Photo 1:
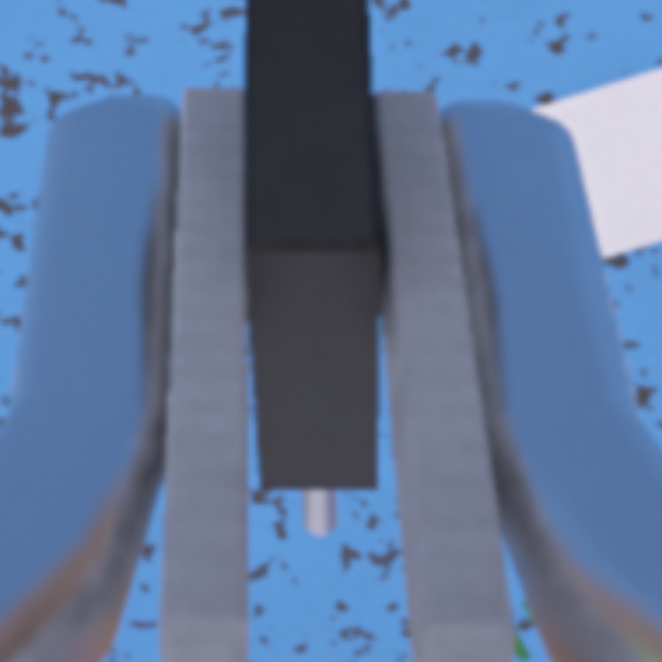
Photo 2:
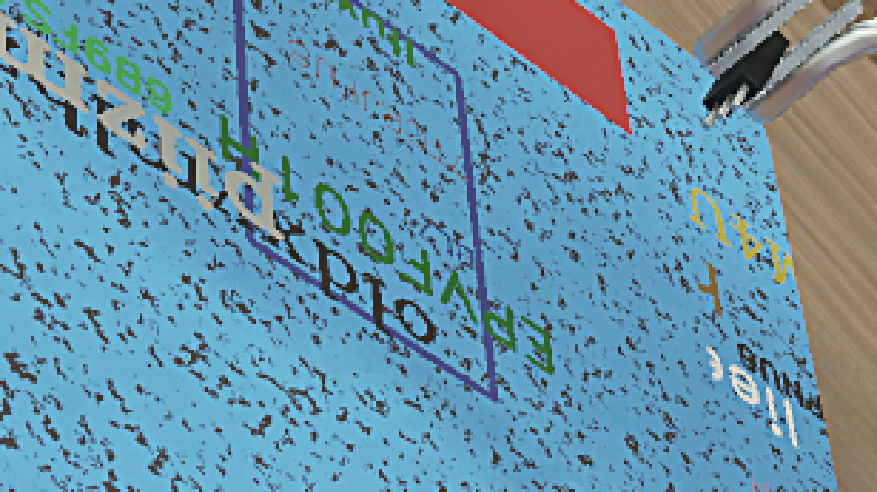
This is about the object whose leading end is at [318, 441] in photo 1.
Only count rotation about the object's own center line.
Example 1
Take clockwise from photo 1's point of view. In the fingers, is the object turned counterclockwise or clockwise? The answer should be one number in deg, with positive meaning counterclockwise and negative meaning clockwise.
0
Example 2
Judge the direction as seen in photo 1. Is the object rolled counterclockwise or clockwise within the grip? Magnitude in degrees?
0 degrees
